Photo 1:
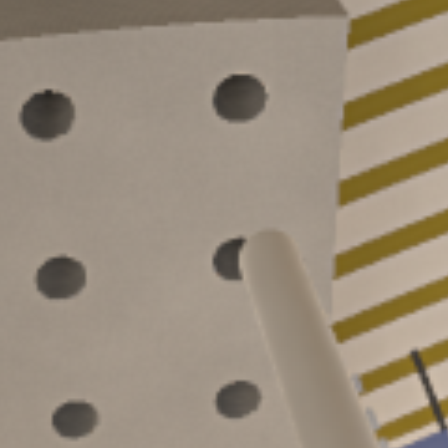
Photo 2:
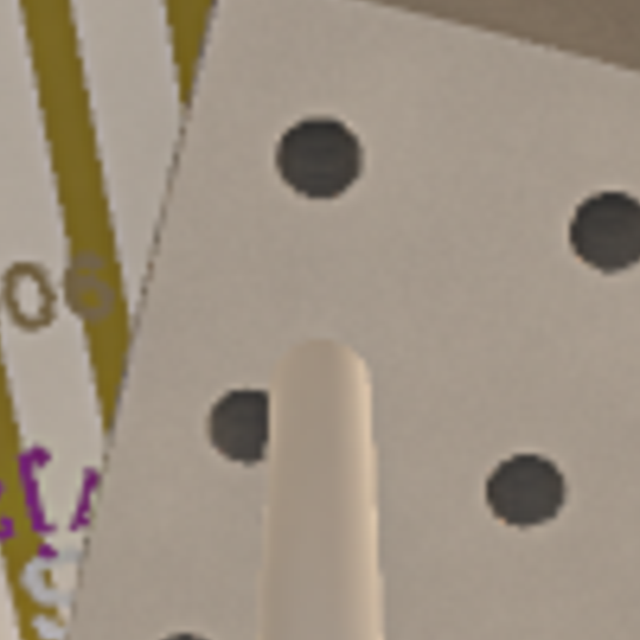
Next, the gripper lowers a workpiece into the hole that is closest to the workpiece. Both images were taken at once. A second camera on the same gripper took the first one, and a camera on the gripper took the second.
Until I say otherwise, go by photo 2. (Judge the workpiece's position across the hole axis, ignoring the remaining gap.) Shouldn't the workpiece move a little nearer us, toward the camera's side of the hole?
Yes
